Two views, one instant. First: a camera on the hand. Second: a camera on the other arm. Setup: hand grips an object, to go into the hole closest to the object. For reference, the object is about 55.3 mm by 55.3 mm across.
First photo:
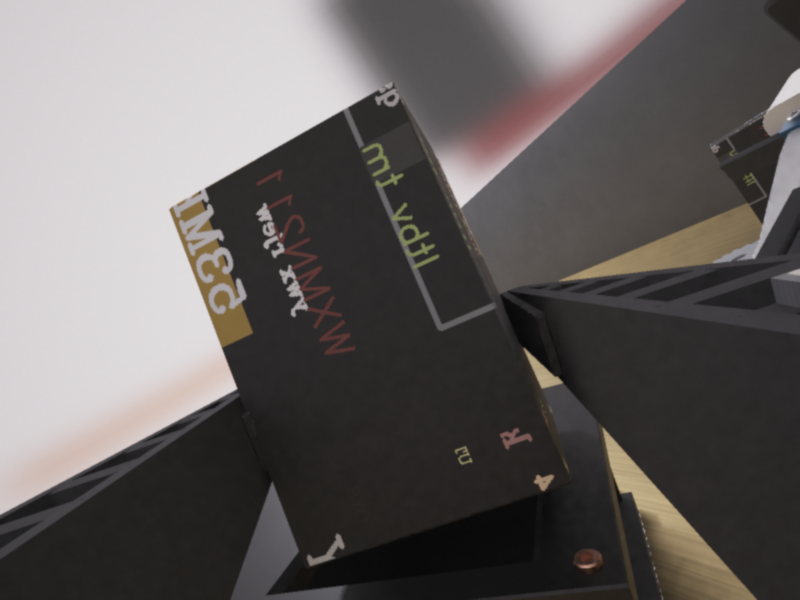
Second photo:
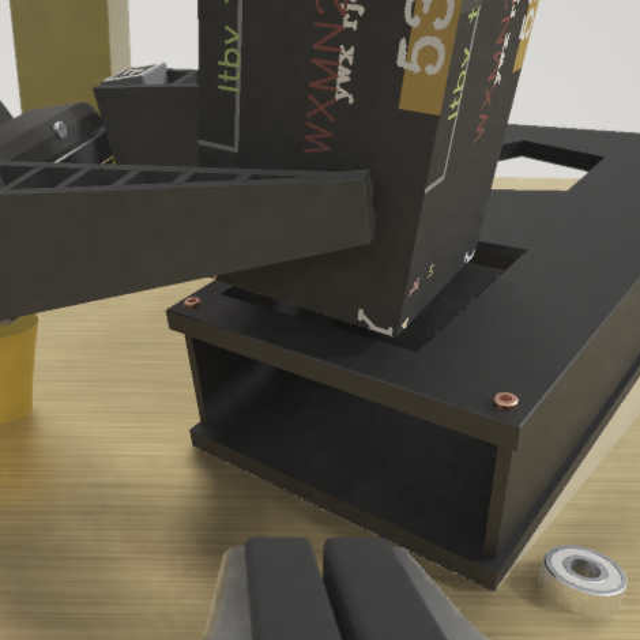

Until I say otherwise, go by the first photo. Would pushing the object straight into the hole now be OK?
No. Tilt the object's tail end 8.1° toward the viewer, pivoting on its leading end. Roll it 7.3° clockwise, as seen from its tail end. Move the object 7 mm to the left and 7 mm away from the viewer. Then guide it straight in.
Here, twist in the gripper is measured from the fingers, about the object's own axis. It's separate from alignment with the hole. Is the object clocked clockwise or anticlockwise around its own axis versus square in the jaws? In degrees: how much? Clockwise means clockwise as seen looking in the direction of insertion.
Clockwise, 10.6°
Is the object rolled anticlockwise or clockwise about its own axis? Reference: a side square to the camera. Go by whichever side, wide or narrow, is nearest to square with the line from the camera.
Clockwise
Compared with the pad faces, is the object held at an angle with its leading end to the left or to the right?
Right
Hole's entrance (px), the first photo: (425, 495)
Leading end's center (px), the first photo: (450, 476)
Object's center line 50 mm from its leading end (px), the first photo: (370, 288)
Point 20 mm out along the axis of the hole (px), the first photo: (398, 423)
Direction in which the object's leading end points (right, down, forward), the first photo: [0.39, 0.92, -0.10]
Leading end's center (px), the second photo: (341, 265)
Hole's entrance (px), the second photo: (372, 272)
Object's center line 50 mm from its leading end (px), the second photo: (367, 62)
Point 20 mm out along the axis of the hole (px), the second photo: (372, 202)
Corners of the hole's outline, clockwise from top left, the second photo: (229, 293), (343, 219), (518, 251), (413, 346)
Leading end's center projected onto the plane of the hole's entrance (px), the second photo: (341, 283)
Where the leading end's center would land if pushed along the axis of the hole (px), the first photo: (457, 497)
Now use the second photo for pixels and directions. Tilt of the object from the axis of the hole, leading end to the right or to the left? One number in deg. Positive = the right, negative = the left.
-8.3
